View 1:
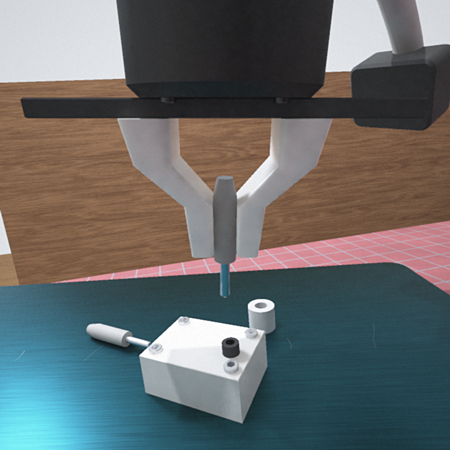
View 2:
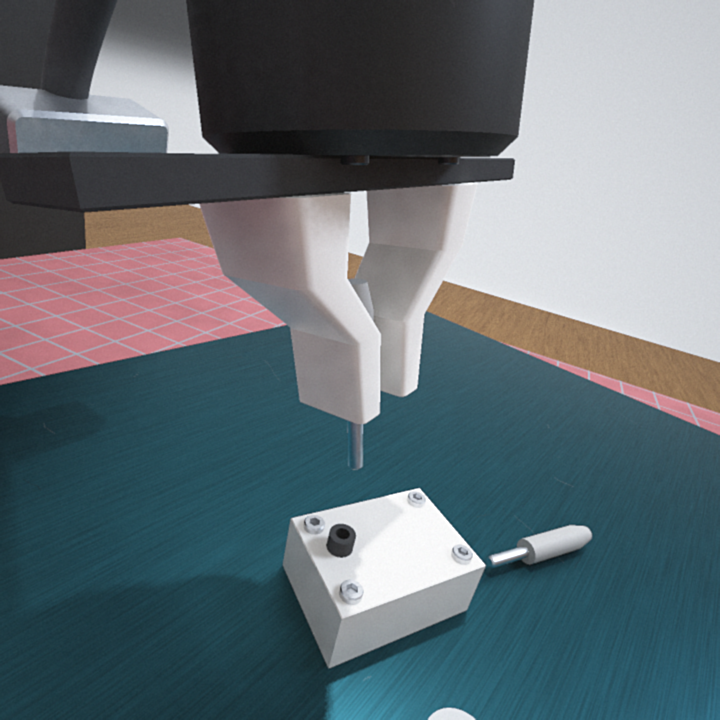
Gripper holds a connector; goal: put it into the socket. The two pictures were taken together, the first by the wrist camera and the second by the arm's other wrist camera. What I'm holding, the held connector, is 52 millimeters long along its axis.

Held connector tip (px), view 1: (225, 295)
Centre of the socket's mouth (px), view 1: (230, 342)
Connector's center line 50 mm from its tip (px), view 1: (225, 182)
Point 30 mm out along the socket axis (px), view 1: (224, 280)
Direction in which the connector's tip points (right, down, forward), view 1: [0.00, 0.92, 0.39]
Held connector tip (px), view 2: (355, 466)
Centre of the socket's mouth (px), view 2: (342, 533)
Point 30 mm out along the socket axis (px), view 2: (362, 451)
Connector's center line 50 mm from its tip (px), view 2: (354, 288)
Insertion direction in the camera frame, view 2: [-0.19, 0.89, 0.41]
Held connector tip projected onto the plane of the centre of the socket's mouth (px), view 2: (340, 530)
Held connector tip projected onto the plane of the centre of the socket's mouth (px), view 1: (229, 343)
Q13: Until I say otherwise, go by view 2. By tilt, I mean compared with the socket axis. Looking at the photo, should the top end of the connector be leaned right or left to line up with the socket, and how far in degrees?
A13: Right, 11.2°
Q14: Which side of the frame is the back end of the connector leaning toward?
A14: Left
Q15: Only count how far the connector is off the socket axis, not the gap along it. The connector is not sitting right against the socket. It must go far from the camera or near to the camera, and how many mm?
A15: Near to the camera, by 0.8 mm.
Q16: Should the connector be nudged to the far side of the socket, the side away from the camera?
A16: No
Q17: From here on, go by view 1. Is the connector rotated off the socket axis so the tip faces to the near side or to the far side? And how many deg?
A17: Far side, 10.3°
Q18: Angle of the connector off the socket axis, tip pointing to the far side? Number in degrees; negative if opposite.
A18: +10.3
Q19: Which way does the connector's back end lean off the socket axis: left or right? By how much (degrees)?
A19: Right, 4.5°
